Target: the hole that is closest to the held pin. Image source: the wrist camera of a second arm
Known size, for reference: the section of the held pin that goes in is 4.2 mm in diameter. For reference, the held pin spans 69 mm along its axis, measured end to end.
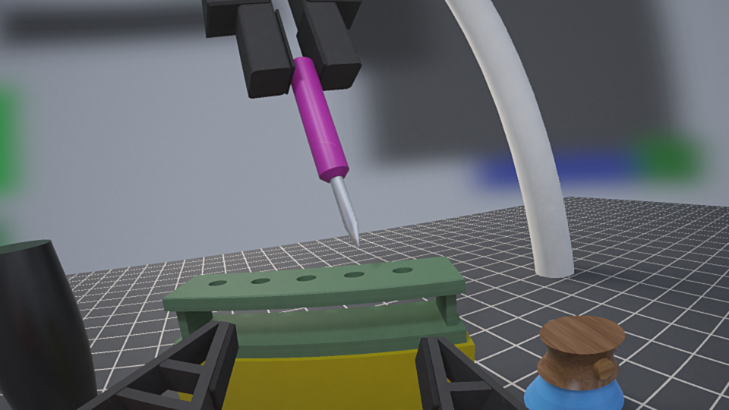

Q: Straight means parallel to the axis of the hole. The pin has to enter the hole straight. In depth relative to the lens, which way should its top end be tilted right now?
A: Toward the lens
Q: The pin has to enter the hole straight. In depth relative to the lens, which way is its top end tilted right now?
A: Away from the lens
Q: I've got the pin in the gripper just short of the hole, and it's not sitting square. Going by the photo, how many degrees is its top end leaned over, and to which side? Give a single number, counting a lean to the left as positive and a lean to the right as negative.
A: 12°
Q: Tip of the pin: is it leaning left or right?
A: Right.
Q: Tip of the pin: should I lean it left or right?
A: Left.
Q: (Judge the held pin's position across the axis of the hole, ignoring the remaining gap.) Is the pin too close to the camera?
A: Yes.
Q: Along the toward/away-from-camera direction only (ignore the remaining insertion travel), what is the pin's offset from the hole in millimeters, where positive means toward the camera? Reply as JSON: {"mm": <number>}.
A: {"mm": 3}
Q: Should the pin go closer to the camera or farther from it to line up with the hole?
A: Farther
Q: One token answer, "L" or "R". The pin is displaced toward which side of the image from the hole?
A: R
